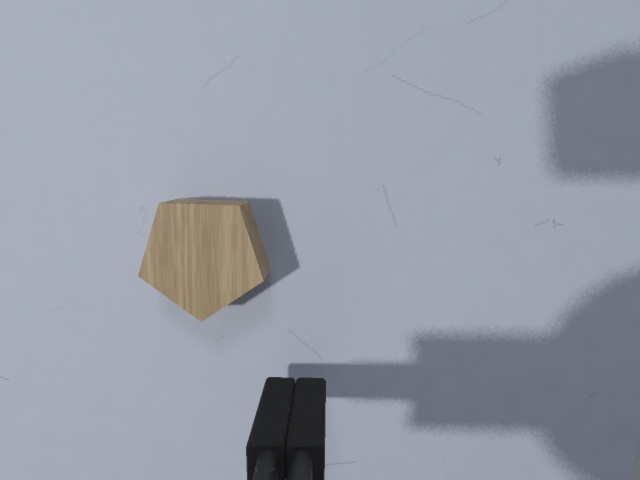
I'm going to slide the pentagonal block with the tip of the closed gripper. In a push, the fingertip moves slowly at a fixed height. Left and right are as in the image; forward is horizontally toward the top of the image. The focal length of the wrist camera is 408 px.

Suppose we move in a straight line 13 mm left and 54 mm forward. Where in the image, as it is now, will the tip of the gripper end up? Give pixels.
(250, 225)

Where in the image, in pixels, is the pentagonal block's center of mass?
(207, 253)

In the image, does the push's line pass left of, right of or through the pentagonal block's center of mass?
Right of it

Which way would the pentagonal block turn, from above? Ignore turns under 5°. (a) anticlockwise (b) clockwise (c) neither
a
